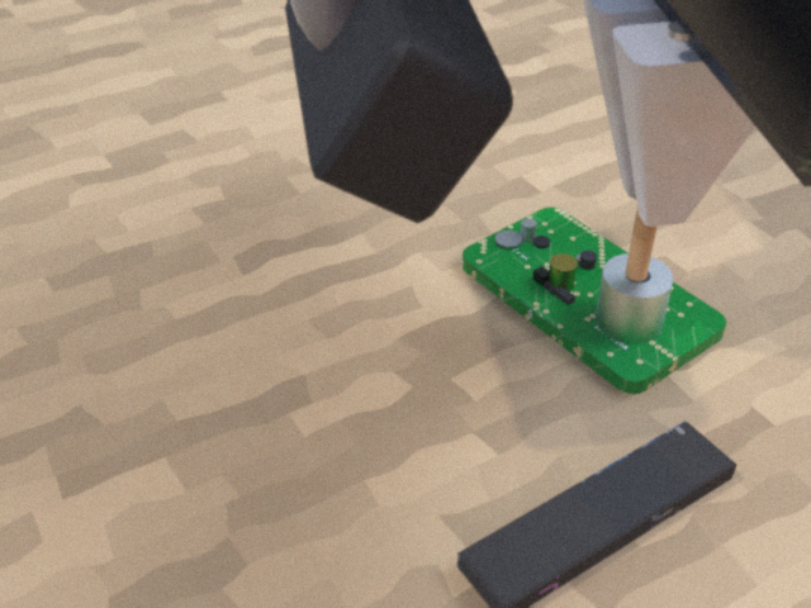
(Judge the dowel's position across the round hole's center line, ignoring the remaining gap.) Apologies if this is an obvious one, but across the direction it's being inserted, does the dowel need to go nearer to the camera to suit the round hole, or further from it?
further

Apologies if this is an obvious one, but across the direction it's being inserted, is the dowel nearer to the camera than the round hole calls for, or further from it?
nearer
